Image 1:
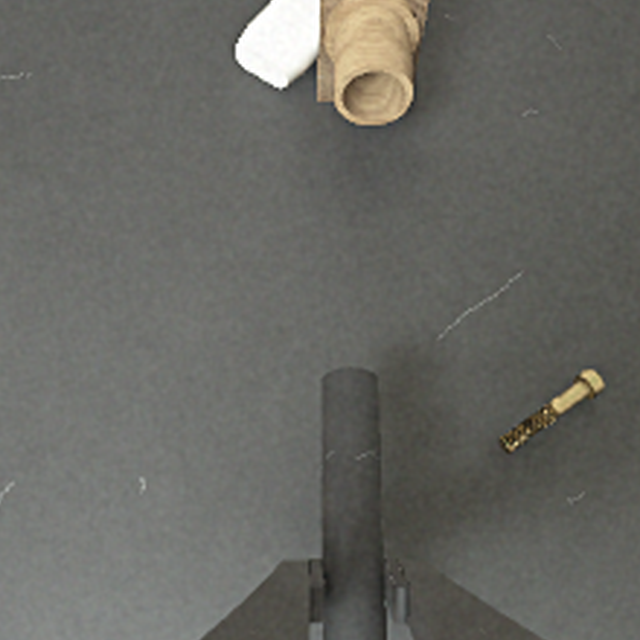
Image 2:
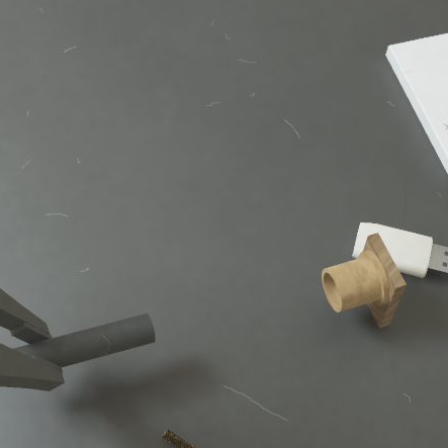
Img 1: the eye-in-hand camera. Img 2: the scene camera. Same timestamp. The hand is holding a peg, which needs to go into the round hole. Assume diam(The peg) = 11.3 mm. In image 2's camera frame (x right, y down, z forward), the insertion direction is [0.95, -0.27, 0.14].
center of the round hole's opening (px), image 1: (373, 96)
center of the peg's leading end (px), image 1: (349, 382)
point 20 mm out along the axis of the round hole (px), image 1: (376, 171)
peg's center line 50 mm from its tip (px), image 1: (354, 632)
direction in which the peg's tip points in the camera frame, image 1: [0.00, -0.93, 0.36]
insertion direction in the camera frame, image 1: [0.00, -0.95, 0.30]
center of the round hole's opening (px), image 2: (331, 290)
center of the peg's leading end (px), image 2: (150, 327)
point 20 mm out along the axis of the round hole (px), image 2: (282, 305)
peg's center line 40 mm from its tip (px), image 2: (46, 355)
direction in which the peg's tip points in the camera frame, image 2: [0.96, -0.23, 0.19]
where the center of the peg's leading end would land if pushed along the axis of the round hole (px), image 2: (324, 275)
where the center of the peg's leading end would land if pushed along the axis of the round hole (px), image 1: (343, 95)
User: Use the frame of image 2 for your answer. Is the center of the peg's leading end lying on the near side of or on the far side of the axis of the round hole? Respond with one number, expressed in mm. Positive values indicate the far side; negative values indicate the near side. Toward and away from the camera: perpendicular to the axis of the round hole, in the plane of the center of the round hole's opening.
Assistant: 2.5
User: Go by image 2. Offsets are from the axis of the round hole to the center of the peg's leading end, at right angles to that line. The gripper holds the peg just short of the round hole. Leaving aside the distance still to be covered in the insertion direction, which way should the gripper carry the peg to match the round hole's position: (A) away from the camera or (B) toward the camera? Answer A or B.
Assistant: B
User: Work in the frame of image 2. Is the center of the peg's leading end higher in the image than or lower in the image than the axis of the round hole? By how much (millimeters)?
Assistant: higher, 6.2 mm
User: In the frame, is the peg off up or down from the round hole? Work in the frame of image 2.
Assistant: up
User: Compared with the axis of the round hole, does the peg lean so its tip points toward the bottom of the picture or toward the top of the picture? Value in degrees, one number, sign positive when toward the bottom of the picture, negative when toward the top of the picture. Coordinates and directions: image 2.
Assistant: 2
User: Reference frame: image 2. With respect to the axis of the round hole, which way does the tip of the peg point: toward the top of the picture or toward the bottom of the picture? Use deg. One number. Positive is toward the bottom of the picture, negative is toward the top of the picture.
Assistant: 2
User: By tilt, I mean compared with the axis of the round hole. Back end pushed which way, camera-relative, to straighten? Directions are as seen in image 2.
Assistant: Away from the camera.
